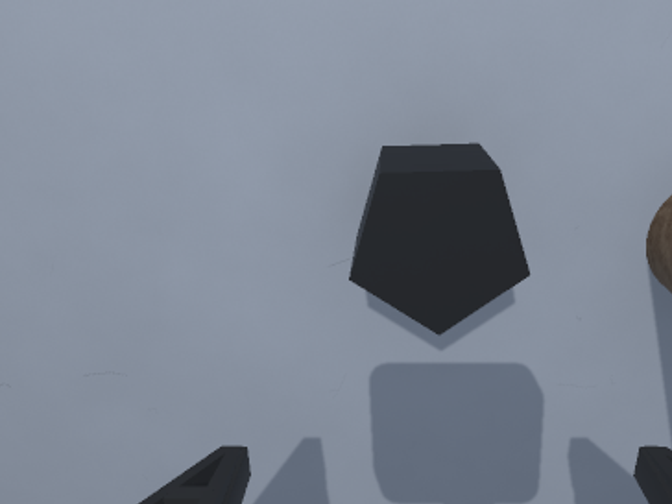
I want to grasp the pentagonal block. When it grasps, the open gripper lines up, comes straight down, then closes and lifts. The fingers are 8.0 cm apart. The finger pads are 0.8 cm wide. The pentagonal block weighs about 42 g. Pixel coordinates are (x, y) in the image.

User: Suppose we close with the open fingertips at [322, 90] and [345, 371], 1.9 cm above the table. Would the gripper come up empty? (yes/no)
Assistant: yes
